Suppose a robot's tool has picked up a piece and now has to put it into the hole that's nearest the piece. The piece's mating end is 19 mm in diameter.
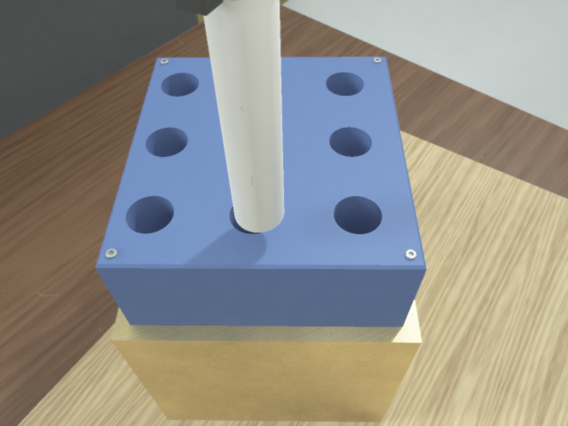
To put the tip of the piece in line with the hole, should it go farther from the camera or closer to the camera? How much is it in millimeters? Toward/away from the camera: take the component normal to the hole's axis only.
8.4 mm farther

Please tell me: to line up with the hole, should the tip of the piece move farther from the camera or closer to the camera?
farther

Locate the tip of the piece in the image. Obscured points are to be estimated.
(259, 213)

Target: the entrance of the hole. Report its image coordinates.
(253, 214)

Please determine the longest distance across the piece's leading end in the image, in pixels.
45

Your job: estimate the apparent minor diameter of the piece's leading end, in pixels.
35

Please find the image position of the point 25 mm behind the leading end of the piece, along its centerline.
(255, 169)

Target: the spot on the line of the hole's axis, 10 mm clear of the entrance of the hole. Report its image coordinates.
(251, 198)

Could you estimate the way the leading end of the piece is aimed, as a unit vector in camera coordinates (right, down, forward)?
[0.02, 0.61, 0.79]

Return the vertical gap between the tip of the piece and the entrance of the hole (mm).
10.7

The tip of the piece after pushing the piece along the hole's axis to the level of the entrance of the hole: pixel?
(261, 230)

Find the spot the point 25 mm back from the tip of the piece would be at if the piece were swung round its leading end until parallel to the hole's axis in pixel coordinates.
(255, 169)

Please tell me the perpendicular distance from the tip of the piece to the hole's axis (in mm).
8.7
